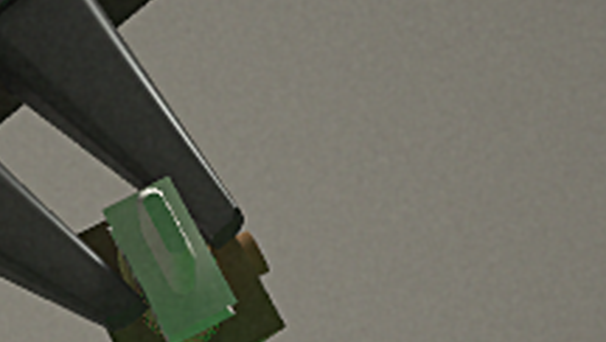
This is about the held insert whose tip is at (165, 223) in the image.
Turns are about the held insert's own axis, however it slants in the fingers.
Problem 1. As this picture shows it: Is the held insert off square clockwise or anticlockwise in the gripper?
clockwise
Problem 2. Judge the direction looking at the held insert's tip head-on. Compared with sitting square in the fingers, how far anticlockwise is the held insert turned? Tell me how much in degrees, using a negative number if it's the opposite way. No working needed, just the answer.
-14
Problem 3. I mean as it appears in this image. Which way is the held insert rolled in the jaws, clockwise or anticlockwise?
clockwise
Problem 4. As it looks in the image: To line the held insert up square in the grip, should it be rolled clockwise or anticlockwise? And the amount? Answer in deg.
anticlockwise, 14 degrees
